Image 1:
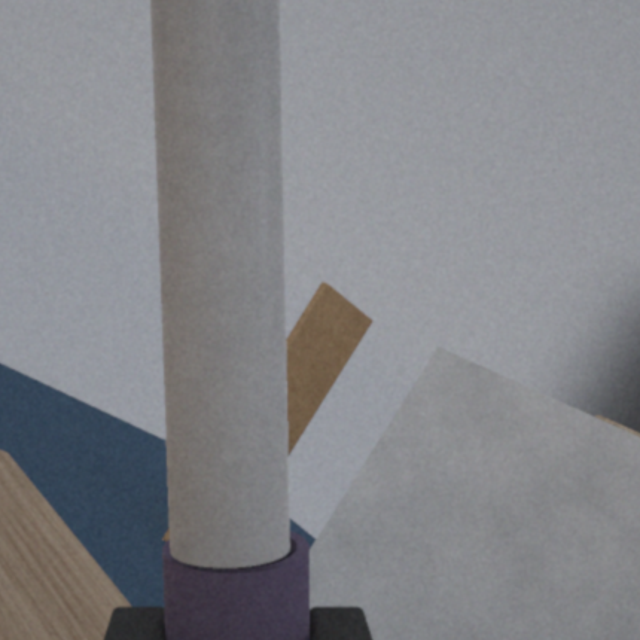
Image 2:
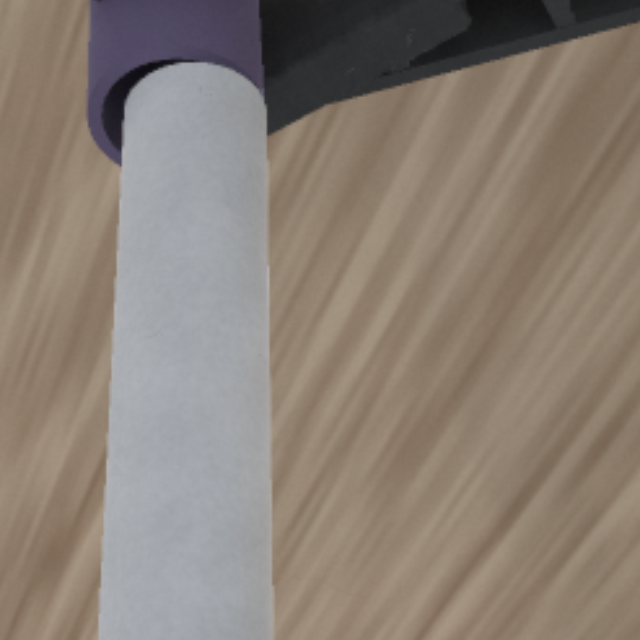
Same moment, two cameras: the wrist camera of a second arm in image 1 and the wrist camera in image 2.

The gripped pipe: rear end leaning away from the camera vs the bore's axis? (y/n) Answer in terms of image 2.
Yes

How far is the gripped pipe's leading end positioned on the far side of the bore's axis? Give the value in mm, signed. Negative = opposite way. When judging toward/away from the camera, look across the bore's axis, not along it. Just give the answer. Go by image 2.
-0.4

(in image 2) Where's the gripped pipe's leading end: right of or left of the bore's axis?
Right

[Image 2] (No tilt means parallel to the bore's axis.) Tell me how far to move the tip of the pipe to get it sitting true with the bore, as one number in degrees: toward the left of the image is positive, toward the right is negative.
2°

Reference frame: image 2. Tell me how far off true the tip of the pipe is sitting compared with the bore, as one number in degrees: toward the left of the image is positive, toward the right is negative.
-2°
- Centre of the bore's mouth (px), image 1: [235, 546]
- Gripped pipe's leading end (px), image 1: [230, 548]
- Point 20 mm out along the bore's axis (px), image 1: [232, 383]
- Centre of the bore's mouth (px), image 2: [175, 117]
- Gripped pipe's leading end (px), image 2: [195, 116]
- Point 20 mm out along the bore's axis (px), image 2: [178, 274]
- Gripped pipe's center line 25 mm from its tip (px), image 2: [191, 322]
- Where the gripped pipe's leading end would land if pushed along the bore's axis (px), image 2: [195, 113]
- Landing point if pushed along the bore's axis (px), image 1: [230, 551]

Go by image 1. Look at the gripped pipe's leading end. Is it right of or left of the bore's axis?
Left

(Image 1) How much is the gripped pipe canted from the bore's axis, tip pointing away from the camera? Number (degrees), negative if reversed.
-2
